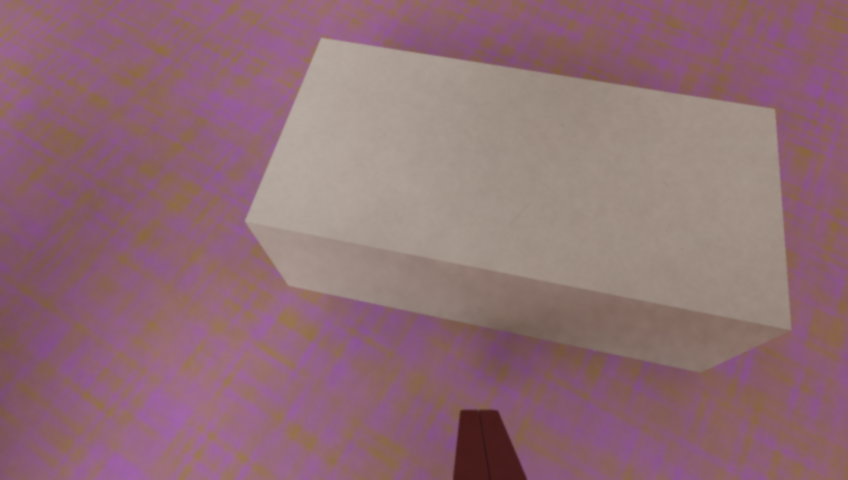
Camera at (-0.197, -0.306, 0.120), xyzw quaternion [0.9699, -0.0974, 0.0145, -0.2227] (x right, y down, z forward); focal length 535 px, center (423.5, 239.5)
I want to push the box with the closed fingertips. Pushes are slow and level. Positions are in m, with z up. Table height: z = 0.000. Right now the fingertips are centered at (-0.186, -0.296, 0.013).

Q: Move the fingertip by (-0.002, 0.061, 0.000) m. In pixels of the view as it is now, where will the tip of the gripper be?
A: (409, 165)

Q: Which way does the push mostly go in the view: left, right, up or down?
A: up

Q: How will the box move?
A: It slides, and turns clockwise by about 35° (seen from above).

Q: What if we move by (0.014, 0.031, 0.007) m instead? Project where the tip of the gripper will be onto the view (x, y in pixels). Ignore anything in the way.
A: (508, 252)

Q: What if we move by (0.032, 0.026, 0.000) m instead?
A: (591, 269)
